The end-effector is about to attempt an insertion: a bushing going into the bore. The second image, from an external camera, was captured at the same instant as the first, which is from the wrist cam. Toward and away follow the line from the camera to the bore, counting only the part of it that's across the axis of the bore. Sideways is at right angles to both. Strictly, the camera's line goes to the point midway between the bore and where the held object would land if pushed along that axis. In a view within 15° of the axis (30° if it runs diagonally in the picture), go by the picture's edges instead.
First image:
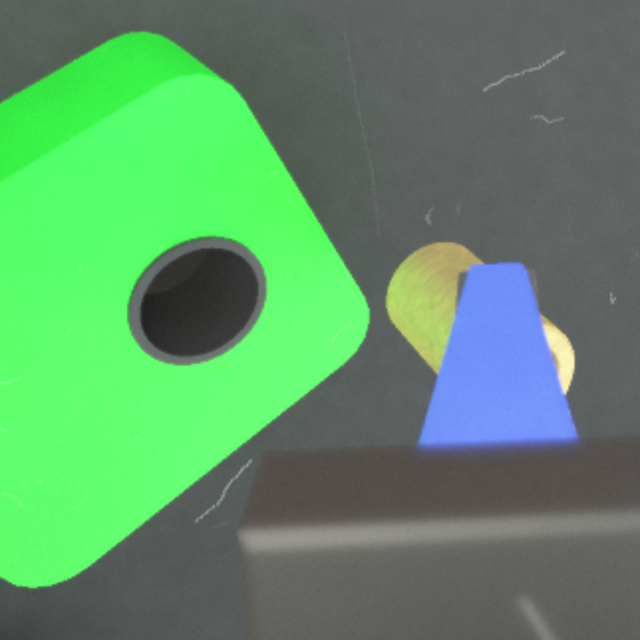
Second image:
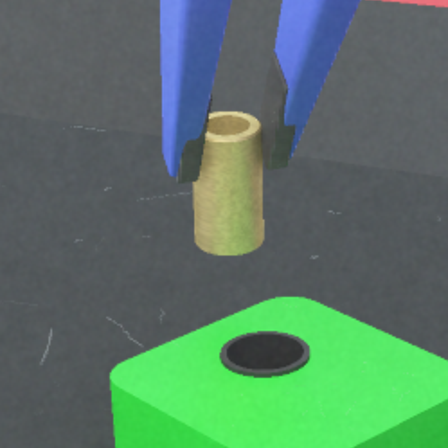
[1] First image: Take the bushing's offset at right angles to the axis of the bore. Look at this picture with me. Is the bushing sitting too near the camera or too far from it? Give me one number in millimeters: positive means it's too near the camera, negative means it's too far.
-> -20 mm
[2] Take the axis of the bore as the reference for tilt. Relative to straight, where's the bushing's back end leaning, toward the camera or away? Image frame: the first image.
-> It's leaning toward the camera.
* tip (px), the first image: [434, 289]
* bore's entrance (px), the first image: [201, 302]
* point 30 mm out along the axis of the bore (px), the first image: [273, 396]
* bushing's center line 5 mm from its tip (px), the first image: [447, 303]
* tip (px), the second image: [229, 239]
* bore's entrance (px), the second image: [265, 351]
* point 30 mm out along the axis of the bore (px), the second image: [260, 232]
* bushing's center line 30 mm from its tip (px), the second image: [226, 126]
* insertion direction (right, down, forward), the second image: [0.04, 0.89, 0.45]
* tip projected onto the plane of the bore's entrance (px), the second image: [231, 292]
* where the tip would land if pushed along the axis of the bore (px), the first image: [394, 256]
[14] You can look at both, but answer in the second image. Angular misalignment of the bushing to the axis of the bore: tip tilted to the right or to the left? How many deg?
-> left, 1°
